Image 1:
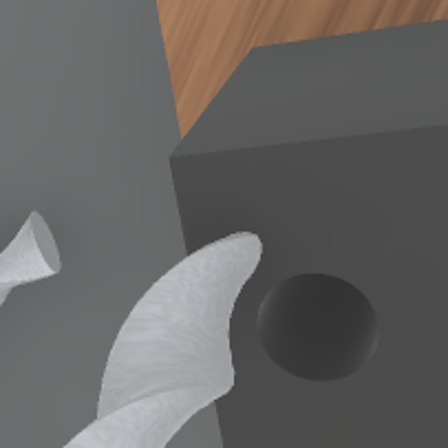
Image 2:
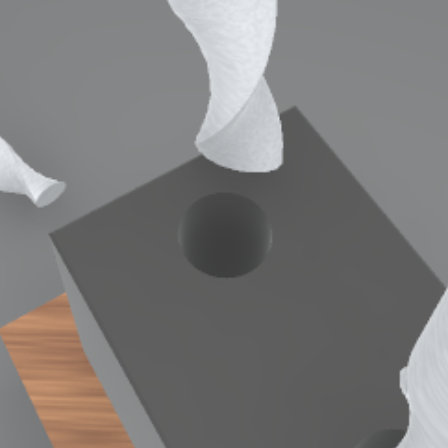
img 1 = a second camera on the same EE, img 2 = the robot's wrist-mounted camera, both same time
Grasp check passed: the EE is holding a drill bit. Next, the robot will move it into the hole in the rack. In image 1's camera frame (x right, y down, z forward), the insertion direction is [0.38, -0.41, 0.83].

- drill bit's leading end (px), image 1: (220, 271)
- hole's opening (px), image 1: (317, 328)
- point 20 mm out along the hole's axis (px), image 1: (285, 411)
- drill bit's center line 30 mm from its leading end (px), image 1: (144, 419)
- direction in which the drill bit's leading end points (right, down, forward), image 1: [0.40, -0.49, 0.78]
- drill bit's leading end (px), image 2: (240, 153)
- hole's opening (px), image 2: (225, 233)
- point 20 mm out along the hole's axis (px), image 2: (229, 157)
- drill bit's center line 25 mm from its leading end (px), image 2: (227, 47)
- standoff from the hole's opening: 2 mm
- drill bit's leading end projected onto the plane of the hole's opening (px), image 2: (239, 159)
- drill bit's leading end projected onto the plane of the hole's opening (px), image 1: (224, 265)

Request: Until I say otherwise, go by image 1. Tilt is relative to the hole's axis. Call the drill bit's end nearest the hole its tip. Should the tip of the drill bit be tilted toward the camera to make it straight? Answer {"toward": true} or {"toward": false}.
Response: {"toward": false}

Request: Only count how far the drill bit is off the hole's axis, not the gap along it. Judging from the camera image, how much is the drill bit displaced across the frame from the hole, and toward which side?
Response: 12 mm toward the left

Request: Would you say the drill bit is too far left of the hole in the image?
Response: Yes

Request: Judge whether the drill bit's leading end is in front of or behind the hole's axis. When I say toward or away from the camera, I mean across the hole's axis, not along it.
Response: in front

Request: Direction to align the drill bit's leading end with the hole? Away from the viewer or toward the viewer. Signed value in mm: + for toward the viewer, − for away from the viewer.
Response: -2

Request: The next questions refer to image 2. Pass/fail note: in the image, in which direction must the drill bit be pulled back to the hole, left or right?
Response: Left

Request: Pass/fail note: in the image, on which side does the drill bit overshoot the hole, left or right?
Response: Right

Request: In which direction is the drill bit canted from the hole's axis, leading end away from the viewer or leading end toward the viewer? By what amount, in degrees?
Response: away, 1°
